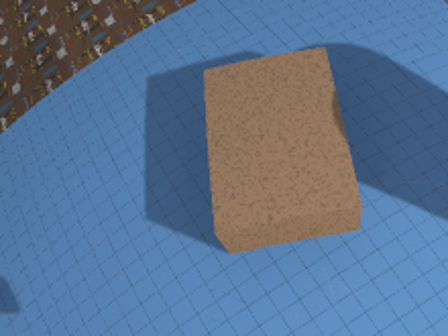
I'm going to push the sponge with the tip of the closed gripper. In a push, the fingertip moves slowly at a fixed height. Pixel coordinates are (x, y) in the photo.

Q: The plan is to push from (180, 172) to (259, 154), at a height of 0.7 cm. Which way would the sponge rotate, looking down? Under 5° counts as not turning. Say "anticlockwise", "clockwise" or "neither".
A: neither
